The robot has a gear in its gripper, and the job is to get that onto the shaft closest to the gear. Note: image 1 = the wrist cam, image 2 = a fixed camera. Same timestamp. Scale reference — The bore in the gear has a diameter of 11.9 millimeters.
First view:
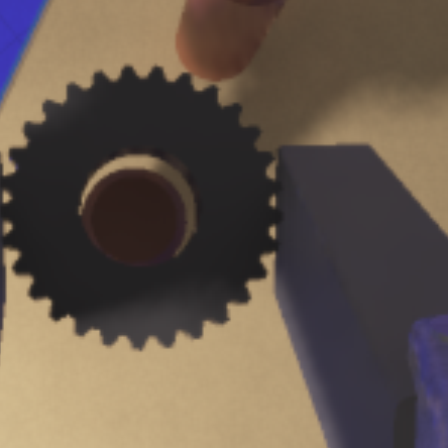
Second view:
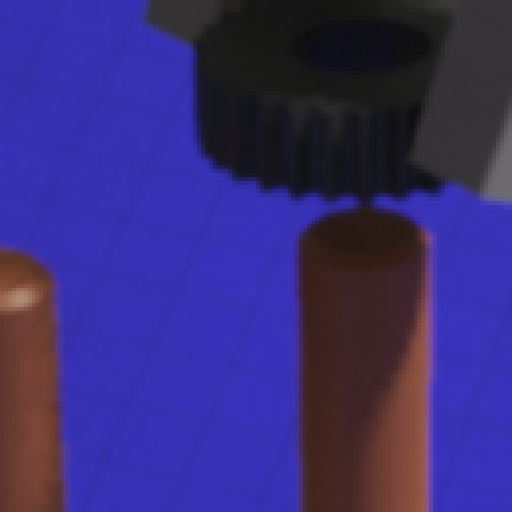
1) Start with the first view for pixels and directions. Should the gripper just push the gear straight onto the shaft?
Yes. It's lined up and straight, so push it straight on.
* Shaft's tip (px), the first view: (134, 219)
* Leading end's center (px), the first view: (137, 212)
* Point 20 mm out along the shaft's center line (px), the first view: (140, 203)
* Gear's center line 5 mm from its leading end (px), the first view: (139, 208)
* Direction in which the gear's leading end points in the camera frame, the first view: [0.02, 0.12, 0.99]
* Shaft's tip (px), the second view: (363, 228)
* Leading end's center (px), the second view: (361, 133)
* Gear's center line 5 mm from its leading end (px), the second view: (361, 77)
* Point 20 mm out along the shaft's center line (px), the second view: (362, 5)
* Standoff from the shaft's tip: 8.7 mm
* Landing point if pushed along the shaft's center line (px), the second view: (362, 228)
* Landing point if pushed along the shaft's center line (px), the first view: (135, 218)
